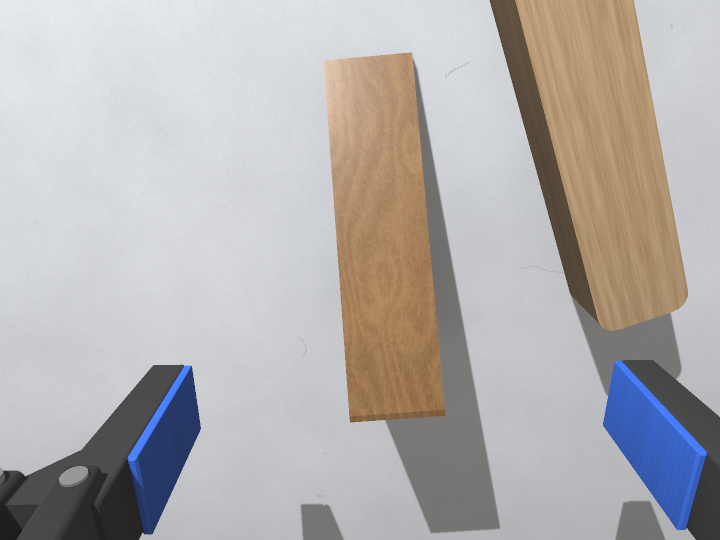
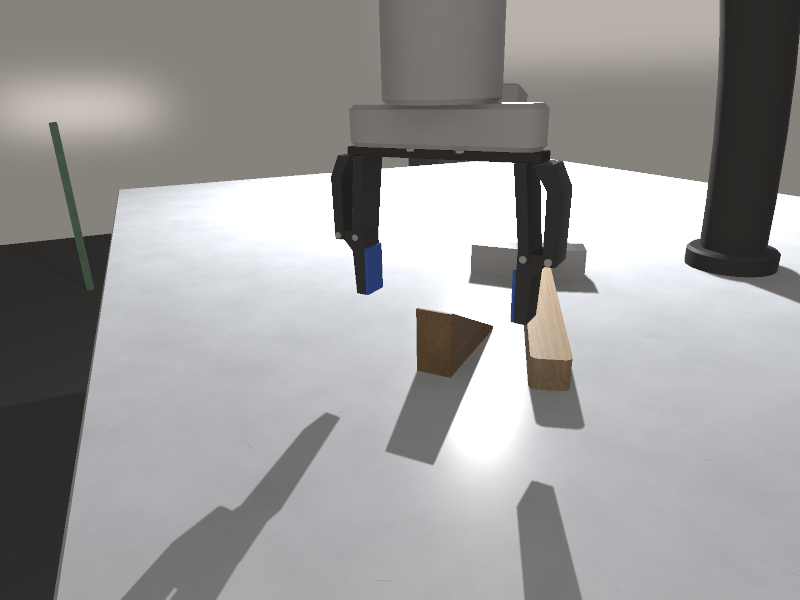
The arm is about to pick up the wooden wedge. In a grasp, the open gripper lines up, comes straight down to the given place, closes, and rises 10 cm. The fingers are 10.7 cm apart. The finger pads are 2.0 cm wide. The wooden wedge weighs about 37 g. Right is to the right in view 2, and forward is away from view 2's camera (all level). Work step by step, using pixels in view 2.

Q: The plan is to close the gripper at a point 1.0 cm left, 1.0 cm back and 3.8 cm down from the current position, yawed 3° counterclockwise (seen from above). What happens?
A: Open fingertips: (361, 346) and (502, 375)
Their height above the table: 1.2 cm
Way in: clear.
The fingers overlap it by 3.5 cm from their tips.
Width at the pads: 2.5 cm
Once gripped, the pads press on it head-on.
Weight: about 37 g
Center of mass: (451, 335), 3.2 cm horizontally from the middle of where it's gripped
The pads can hold that.
Answer: It's held firmly, and lifts cleanly.
